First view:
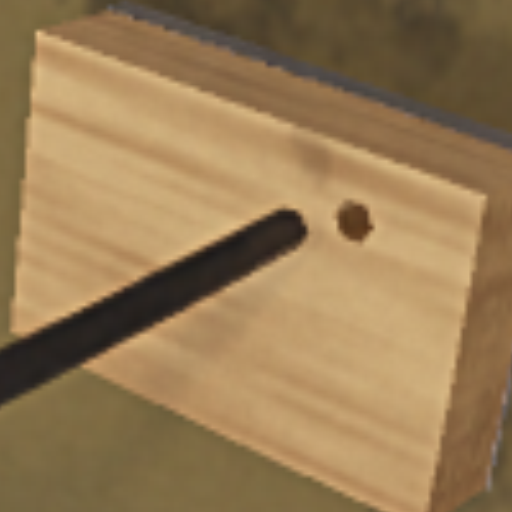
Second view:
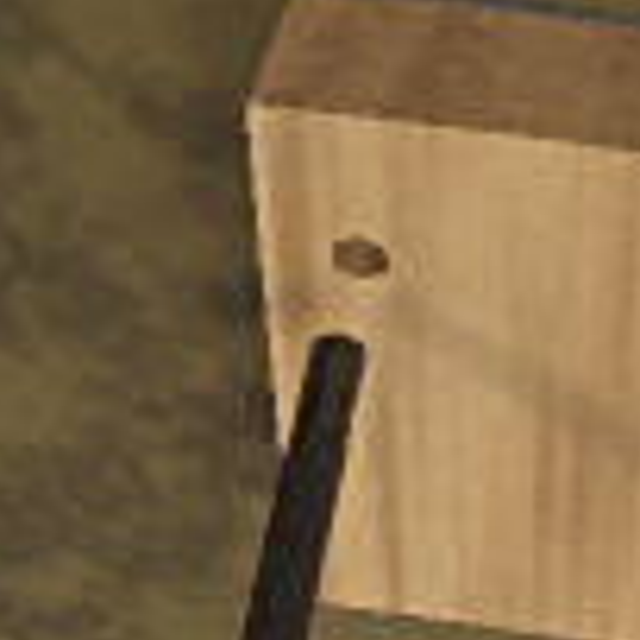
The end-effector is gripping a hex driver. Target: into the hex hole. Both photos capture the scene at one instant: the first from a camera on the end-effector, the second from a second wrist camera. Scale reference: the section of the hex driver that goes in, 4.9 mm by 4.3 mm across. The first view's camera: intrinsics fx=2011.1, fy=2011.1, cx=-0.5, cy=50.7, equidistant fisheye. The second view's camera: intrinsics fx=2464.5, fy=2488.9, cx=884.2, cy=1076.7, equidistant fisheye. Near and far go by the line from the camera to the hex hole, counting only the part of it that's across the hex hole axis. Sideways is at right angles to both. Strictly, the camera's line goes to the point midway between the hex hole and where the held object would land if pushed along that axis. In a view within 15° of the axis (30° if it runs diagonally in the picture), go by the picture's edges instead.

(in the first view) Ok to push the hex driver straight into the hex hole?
No. Swing the hex driver's back end 3° toward the top of the picture and 2° nearer to the camera, pivoting on its tip. Shift the hex driver 2 mm toward the bottom of the picture and 3 mm nearer to the camera. Then slide it straight in.
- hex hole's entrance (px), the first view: (353, 221)
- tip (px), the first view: (292, 226)
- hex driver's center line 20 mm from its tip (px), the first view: (177, 286)
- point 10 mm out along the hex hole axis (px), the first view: (301, 244)
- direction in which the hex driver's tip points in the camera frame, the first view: [0.69, -0.24, 0.68]
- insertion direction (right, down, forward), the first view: [0.69, -0.19, 0.70]
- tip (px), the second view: (340, 348)
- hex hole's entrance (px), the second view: (359, 257)
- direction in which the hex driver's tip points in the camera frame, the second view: [0.05, -0.90, 0.44]
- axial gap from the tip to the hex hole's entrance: 7 mm
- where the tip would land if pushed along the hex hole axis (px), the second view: (360, 286)
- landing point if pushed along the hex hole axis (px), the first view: (329, 210)
